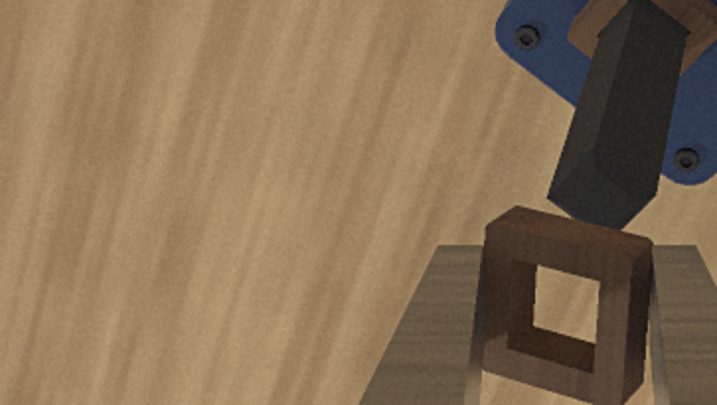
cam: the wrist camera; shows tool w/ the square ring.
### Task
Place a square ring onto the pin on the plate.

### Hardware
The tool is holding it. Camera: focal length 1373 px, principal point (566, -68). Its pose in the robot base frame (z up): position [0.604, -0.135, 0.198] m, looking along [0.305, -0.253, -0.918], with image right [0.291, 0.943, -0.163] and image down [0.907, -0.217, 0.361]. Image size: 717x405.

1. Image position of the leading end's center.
(577, 293)
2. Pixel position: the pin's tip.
(599, 203)
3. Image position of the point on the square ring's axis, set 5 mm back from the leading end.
(557, 310)
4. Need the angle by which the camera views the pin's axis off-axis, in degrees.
33
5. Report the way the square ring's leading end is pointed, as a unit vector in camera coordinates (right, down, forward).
[0.44, -0.14, 0.89]
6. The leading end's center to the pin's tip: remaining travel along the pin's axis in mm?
15.6 mm
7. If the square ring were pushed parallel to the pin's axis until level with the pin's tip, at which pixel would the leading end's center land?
(597, 216)
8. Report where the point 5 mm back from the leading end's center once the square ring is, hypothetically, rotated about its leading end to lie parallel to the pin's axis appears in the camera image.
(570, 321)
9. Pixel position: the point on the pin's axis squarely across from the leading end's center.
(579, 279)
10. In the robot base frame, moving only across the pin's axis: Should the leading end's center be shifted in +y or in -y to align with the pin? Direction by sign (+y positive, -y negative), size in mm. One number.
+0.7
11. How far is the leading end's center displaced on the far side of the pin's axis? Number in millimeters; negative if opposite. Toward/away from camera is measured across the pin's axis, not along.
+1.9
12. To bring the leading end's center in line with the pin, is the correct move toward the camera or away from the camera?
toward
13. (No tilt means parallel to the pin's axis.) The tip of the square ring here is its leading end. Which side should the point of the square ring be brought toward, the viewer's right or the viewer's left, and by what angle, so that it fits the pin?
The viewer's left, 19°
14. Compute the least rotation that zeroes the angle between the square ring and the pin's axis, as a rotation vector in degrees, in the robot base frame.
[-13, 16, 0]
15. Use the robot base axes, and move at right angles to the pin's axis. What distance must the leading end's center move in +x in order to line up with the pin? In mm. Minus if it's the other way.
-1.8
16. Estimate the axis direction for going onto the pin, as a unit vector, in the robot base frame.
[0.00, 0.00, -1.00]
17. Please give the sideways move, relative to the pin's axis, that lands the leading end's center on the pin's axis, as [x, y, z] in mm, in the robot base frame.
[-1.8, 0.7, 0.0]
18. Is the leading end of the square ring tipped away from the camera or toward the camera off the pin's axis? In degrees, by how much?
8 degrees away
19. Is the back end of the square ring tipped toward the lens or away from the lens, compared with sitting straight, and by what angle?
Toward the lens, 8°
